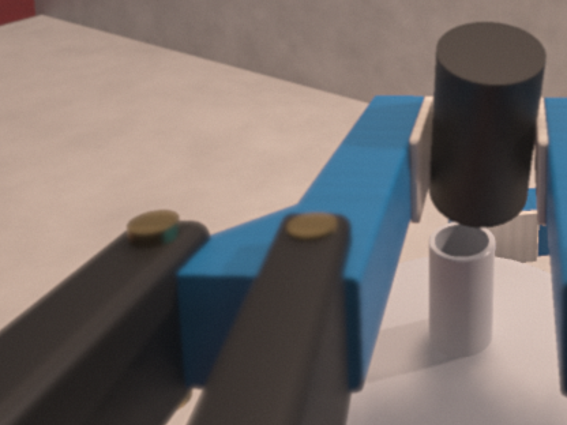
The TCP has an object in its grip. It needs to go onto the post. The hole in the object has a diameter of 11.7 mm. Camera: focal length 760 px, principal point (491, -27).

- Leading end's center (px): (478, 191)
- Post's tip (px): (461, 240)
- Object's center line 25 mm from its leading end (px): (490, 57)
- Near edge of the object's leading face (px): (477, 229)
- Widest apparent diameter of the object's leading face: 99 px
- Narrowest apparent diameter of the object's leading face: 72 px
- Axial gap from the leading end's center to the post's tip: 11.7 mm
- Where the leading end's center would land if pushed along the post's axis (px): (477, 257)
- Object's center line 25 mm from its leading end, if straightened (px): (481, 37)

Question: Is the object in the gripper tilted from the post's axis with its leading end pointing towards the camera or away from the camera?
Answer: Away

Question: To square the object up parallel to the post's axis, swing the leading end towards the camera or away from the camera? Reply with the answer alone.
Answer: Towards

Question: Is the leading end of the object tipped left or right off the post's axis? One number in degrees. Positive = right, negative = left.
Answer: -3

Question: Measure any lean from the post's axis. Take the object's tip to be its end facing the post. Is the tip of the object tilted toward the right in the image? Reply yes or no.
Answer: no

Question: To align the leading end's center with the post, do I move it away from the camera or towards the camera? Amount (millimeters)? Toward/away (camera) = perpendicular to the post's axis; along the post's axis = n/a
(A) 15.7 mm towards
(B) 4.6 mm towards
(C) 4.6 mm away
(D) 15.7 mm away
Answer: C
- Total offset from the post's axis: 5.3 mm
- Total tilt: 14°
